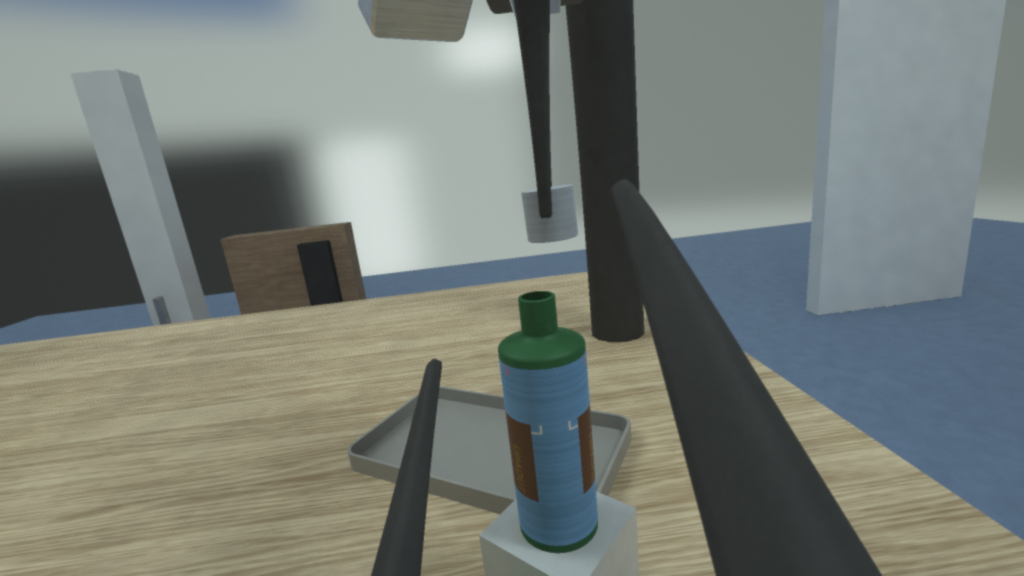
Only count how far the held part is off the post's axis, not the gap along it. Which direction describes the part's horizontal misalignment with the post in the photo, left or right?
Right
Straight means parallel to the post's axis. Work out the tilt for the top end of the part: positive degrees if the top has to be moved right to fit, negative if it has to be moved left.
+2°
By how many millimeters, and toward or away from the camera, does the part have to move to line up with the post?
2.5 mm toward the camera.
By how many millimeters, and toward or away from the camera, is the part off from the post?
2.5 mm away from the camera.
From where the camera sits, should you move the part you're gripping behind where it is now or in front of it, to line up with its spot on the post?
In front
